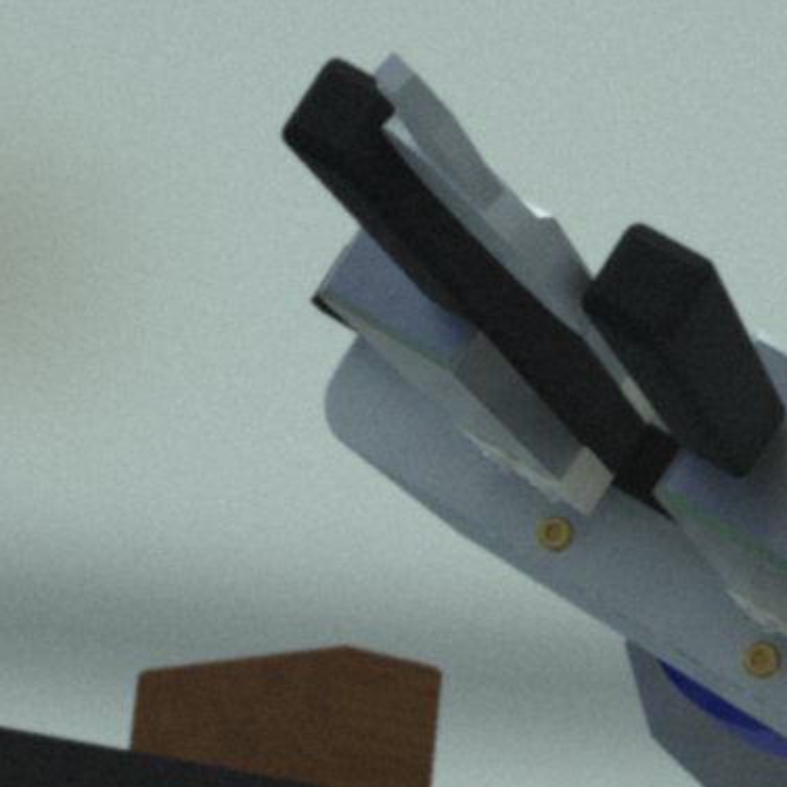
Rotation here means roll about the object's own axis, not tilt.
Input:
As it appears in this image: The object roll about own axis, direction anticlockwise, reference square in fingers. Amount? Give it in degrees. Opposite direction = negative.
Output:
-13

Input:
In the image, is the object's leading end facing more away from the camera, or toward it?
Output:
Toward

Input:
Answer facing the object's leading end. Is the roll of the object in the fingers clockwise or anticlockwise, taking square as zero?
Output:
Clockwise
